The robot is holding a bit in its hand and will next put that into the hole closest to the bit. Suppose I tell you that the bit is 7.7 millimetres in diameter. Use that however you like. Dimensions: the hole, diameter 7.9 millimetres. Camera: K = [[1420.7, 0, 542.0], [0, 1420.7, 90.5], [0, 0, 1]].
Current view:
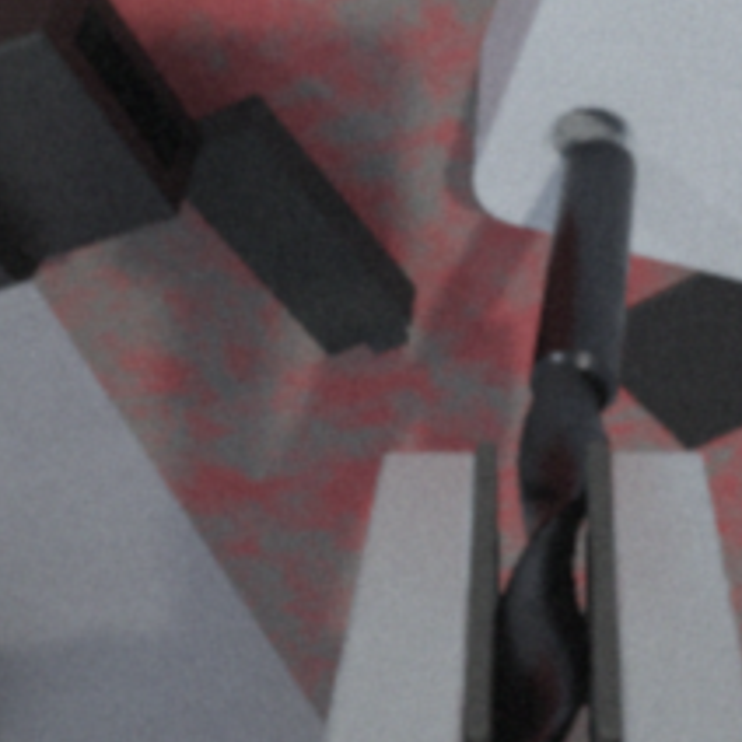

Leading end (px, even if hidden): x=600, y=165
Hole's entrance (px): x=589, y=143
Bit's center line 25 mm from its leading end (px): x=581, y=325
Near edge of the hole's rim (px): x=587, y=112
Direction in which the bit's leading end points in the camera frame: [0.10, -0.53, 0.84]
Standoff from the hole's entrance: 2 mm
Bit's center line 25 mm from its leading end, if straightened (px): x=609, y=343
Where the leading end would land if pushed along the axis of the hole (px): x=600, y=154
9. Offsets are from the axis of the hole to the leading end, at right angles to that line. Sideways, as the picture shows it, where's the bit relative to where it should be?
Too far right
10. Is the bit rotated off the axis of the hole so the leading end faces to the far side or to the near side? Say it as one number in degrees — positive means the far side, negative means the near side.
5
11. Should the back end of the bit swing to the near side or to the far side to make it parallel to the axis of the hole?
Far side
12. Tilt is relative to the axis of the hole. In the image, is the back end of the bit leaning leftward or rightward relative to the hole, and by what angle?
Leftward, 6°
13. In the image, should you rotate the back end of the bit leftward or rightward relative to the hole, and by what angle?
Rightward, 6°
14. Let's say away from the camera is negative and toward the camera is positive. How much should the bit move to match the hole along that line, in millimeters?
+2 mm
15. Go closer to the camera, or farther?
Closer.
